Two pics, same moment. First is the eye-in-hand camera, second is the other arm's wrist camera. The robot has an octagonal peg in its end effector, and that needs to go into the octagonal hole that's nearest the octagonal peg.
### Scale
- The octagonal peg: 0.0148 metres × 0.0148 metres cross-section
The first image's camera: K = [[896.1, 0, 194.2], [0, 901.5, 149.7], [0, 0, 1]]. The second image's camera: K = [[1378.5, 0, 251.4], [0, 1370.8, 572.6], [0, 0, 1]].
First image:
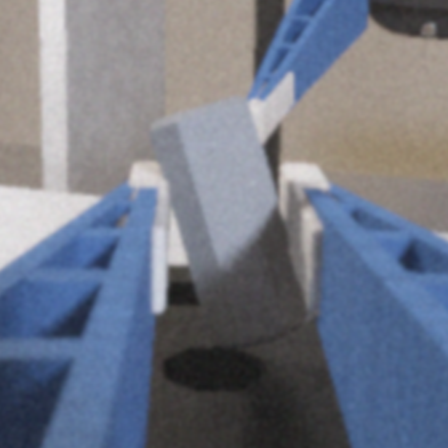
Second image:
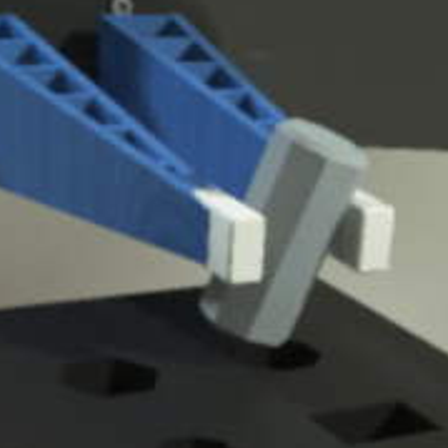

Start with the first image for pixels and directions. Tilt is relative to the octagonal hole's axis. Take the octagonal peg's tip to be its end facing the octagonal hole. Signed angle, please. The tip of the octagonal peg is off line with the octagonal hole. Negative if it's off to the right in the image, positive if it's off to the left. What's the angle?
-18°
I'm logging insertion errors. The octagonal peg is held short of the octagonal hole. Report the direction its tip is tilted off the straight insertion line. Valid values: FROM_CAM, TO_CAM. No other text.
TO_CAM
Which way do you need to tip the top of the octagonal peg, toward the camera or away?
toward
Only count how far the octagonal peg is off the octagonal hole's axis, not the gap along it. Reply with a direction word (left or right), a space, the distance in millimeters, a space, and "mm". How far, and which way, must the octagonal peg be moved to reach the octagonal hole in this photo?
left 7.0 mm
